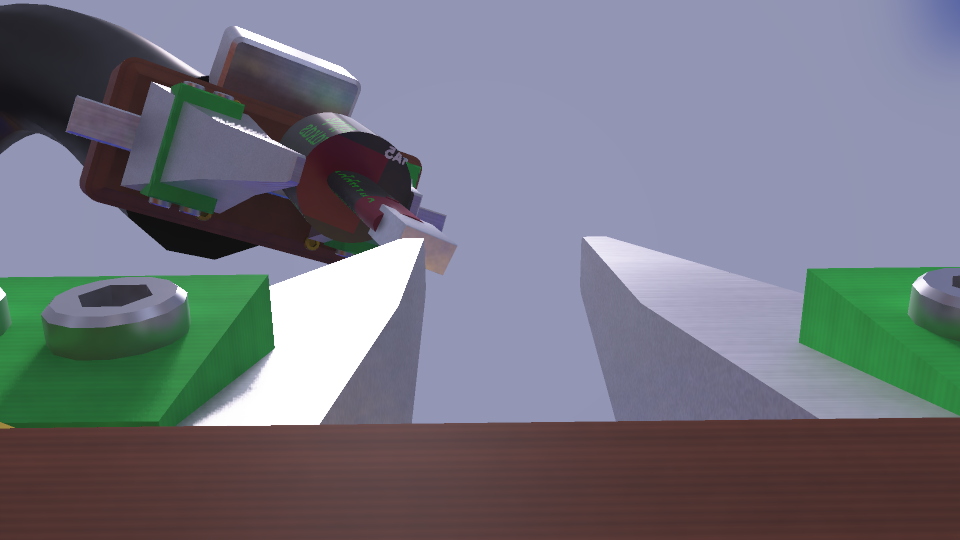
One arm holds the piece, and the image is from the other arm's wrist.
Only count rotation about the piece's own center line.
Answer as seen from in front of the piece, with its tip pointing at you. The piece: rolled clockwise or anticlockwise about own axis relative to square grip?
Clockwise

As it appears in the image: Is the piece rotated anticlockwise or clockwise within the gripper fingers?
Clockwise
